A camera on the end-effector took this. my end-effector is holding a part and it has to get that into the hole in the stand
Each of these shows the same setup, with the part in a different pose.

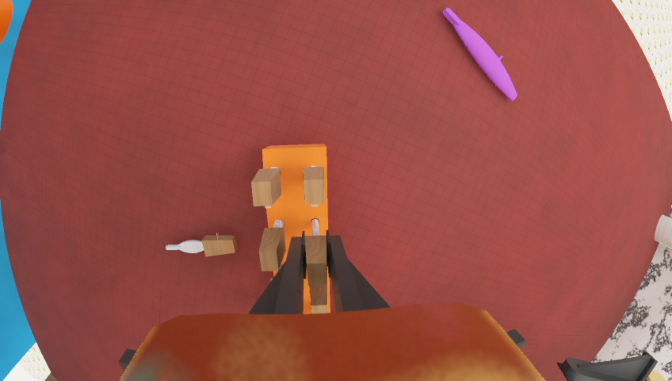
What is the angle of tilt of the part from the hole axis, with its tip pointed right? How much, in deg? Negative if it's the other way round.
0

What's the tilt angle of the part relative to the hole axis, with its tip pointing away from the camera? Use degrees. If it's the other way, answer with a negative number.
0

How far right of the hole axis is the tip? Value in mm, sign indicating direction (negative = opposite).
0

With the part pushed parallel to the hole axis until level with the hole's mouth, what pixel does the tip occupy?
(315, 221)

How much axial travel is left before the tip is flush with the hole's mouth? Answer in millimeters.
0 mm

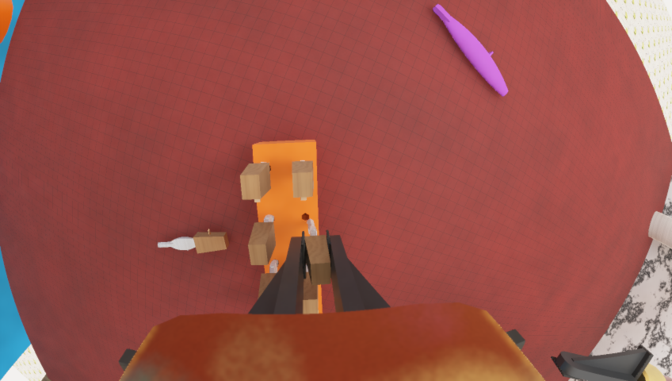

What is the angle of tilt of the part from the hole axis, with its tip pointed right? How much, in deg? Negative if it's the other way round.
-3

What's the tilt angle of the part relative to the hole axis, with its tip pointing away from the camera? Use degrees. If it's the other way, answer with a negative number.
0

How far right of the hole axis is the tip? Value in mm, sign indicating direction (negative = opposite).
3

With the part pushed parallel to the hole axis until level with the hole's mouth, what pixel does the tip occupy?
(310, 221)

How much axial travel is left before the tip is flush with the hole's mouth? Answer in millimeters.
1 mm

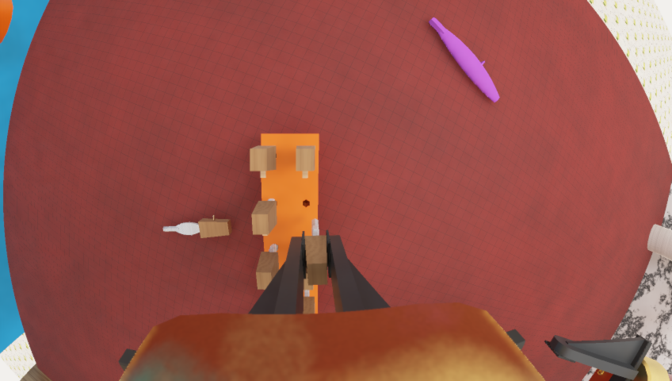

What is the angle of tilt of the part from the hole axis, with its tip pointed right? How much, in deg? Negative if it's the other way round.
0

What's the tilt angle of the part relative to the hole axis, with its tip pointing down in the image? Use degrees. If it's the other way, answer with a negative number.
-4

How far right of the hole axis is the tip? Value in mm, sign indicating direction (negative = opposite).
5

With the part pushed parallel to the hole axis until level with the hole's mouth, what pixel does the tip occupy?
(314, 215)

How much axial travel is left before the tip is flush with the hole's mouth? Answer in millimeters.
Unclear when looking along the axis: roughly 3 to 21 mm. A side view would help.
